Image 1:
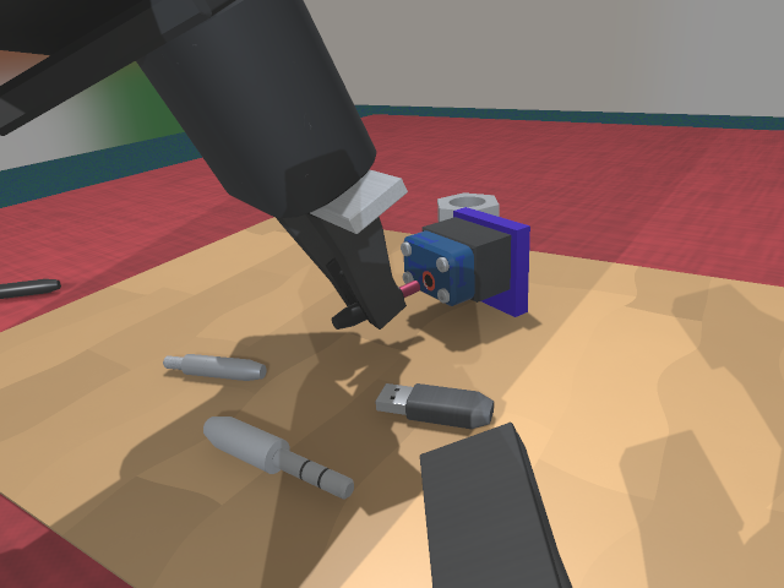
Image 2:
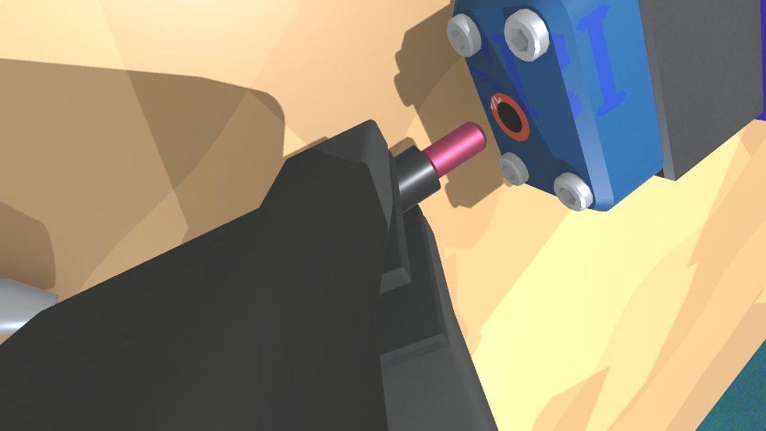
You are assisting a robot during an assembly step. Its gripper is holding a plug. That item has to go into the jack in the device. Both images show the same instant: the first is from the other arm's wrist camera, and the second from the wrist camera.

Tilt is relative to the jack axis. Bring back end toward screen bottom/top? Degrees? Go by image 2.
Toward screen bottom, 2°

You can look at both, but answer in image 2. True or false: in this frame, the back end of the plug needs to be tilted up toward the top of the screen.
False

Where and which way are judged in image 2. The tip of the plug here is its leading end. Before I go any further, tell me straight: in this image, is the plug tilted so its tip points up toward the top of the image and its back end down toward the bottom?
No

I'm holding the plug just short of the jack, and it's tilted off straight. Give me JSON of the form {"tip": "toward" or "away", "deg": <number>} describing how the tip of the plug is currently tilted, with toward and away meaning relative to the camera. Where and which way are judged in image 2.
{"tip": "toward", "deg": 4}

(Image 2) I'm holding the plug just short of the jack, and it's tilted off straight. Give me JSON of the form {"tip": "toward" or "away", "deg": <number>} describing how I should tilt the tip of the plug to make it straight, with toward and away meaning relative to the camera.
{"tip": "away", "deg": 4}

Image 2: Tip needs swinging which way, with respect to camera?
Away from the camera.

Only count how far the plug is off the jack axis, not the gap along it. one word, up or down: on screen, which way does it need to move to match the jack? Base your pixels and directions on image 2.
down

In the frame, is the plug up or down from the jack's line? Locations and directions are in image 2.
It's up from the line in the frame.
